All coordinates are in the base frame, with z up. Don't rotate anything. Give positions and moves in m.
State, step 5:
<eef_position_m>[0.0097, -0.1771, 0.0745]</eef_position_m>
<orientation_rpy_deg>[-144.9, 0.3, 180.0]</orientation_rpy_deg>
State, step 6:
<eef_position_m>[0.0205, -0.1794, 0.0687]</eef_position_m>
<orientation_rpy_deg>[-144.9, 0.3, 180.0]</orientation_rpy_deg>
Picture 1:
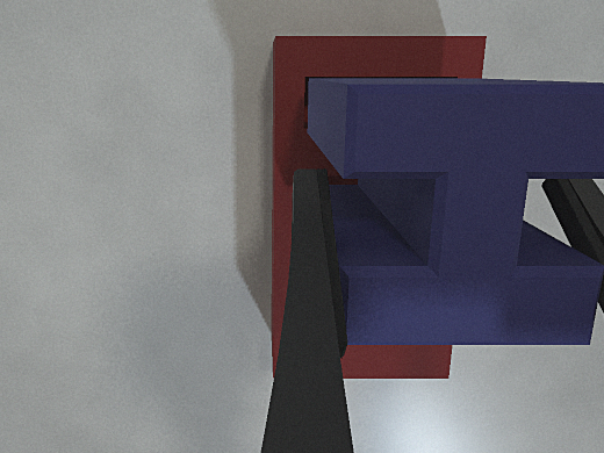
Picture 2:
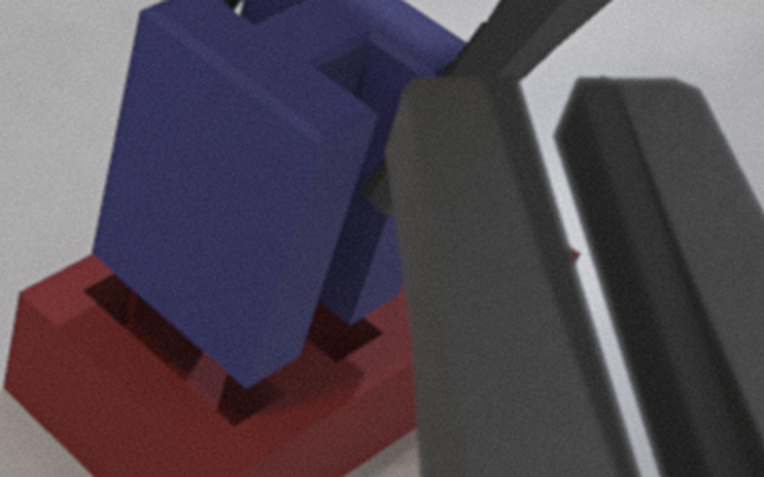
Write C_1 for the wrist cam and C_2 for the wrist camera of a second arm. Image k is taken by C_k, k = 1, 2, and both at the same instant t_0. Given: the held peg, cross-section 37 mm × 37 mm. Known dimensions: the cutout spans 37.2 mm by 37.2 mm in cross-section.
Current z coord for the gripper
0.0687
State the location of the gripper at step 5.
[0.0097, -0.1771, 0.0745]
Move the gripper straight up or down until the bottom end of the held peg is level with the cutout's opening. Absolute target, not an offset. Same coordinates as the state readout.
[0.0205, -0.1794, 0.0605]
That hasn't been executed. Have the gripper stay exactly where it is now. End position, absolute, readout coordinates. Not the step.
[0.0205, -0.1794, 0.0687]
